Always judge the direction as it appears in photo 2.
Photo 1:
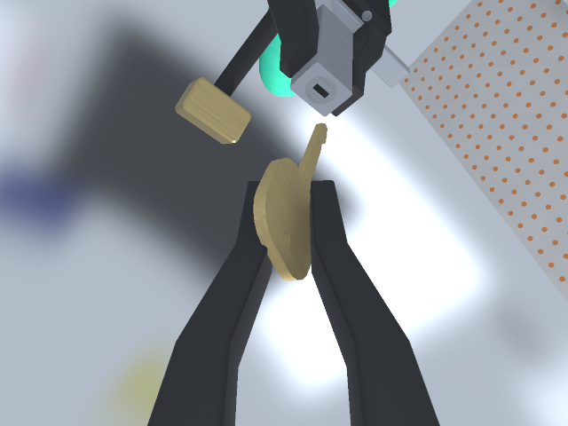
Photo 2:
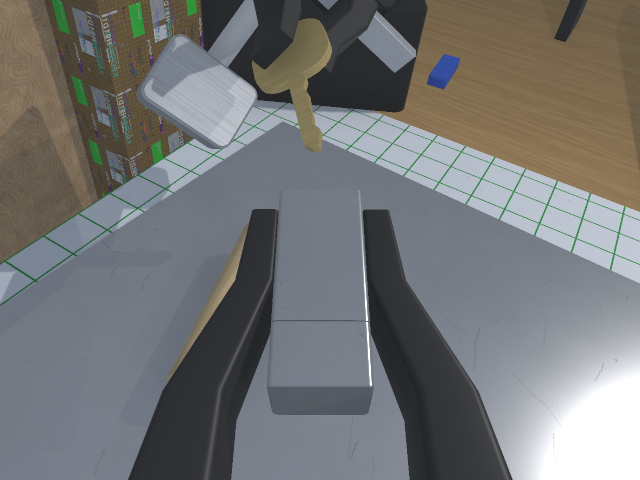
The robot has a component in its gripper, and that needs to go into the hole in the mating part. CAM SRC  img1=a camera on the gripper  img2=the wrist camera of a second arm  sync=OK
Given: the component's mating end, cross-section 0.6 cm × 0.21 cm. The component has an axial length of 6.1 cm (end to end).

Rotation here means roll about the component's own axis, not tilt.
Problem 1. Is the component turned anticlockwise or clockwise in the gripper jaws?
clockwise
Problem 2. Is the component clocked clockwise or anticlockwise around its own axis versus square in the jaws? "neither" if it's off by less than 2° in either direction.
clockwise
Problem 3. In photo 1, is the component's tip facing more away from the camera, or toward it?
away
